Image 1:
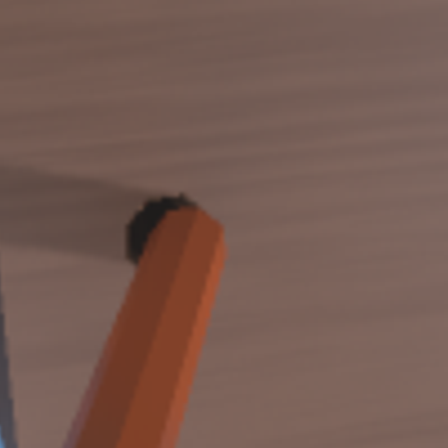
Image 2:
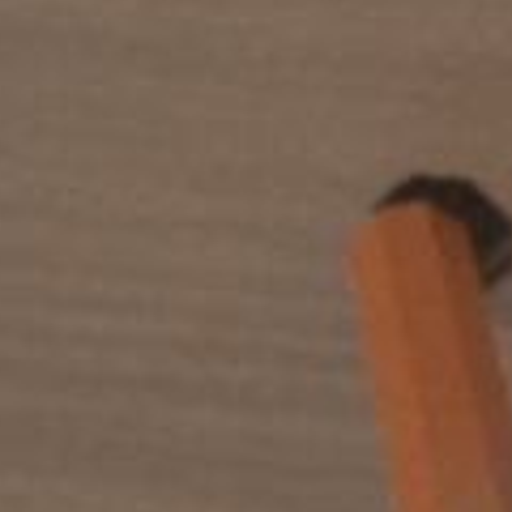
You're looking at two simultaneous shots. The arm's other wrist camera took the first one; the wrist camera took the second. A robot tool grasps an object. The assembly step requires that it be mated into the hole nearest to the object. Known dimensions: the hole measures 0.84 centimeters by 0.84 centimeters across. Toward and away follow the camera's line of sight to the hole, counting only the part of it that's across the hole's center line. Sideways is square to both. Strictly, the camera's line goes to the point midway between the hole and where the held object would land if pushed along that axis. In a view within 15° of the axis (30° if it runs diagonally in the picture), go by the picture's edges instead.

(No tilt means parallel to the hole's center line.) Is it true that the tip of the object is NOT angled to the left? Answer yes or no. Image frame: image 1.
yes

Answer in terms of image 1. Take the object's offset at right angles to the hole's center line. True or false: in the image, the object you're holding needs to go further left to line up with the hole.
True

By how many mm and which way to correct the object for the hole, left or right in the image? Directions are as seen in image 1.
1.7 mm left
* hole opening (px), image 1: (168, 238)
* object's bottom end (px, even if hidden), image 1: (189, 242)
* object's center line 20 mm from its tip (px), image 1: (164, 314)
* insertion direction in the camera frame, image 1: [-0.17, -0.46, 0.87]
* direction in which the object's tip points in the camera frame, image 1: [0.17, -0.47, 0.86]
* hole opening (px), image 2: (443, 240)
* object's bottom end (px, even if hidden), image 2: (408, 254)
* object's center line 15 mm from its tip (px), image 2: (437, 383)
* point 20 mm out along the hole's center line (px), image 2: (362, 409)
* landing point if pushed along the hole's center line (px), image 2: (416, 238)
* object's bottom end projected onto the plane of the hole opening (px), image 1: (184, 236)
